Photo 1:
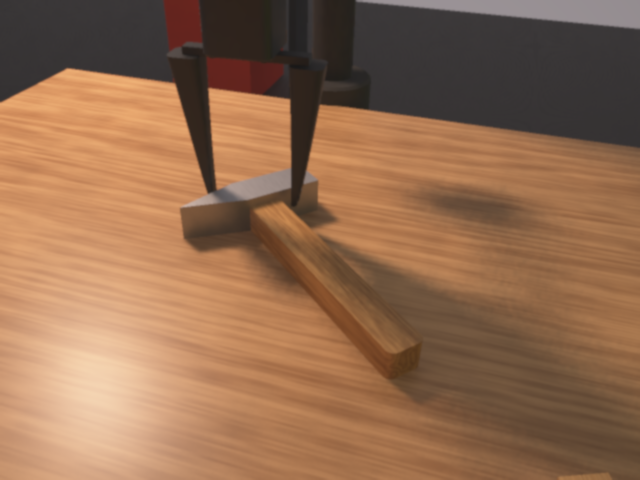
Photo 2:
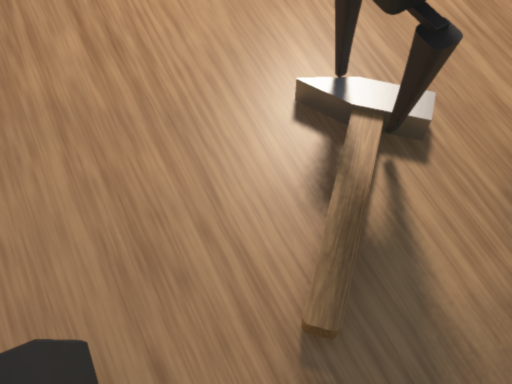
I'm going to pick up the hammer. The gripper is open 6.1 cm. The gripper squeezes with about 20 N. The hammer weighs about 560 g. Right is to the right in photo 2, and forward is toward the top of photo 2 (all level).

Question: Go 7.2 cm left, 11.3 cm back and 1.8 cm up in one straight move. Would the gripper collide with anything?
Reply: Yes.
